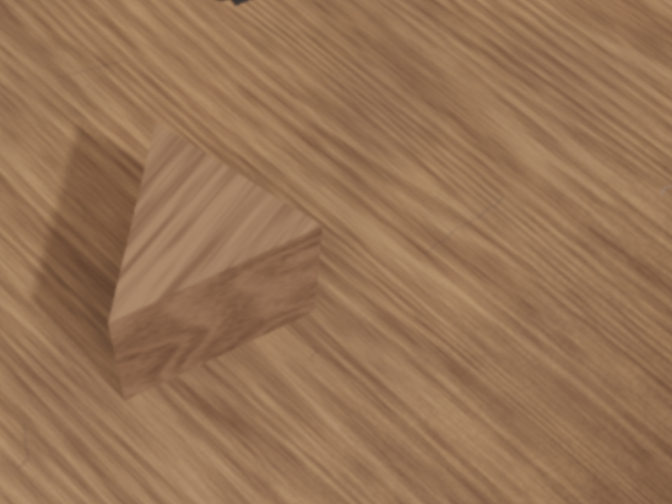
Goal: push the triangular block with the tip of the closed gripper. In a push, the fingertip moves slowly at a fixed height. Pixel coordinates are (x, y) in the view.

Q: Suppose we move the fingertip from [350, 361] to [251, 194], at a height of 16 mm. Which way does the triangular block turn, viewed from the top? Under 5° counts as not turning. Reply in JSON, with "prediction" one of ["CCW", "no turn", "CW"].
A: {"prediction": "CCW"}
